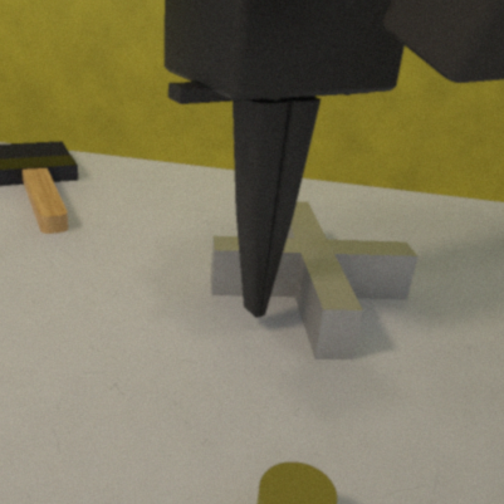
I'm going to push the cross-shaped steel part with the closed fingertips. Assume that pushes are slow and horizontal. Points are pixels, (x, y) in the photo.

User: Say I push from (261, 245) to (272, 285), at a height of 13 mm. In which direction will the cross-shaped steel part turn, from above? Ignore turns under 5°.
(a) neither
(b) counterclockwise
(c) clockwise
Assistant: b
